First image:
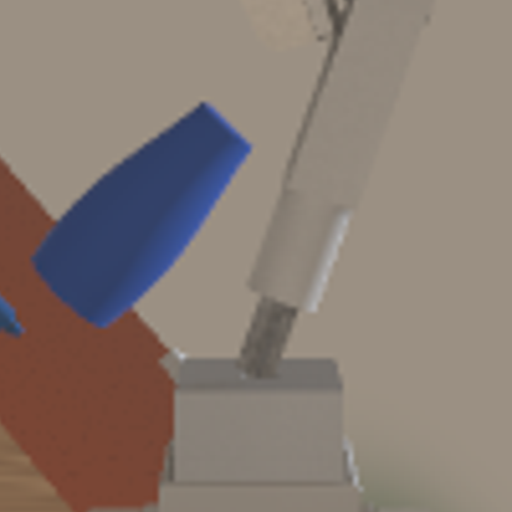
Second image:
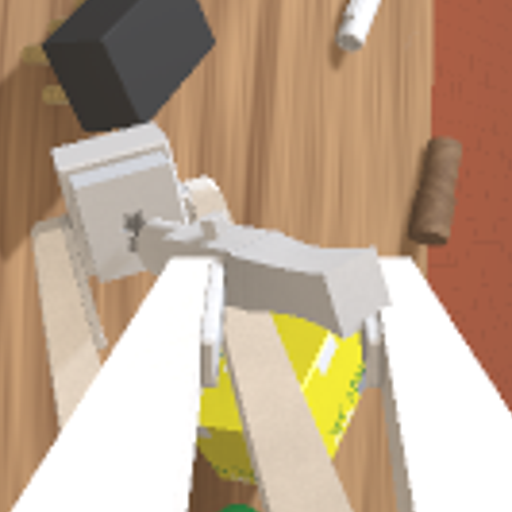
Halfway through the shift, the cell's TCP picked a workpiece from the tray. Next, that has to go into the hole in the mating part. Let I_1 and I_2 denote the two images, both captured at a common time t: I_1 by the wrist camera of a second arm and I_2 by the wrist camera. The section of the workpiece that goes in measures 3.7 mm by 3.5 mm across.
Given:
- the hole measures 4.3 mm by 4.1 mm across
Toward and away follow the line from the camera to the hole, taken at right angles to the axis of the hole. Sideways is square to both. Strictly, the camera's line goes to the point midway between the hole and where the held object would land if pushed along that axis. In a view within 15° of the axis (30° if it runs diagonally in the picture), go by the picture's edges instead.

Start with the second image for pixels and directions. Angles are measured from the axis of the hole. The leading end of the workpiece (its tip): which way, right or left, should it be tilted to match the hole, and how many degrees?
Right, 20°

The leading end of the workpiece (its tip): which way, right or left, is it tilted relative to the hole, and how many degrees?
Left, 20°

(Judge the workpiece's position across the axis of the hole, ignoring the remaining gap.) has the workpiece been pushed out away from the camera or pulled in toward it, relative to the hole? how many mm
pushed out away from the camera, 3 mm

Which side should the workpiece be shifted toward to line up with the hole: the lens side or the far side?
the lens side
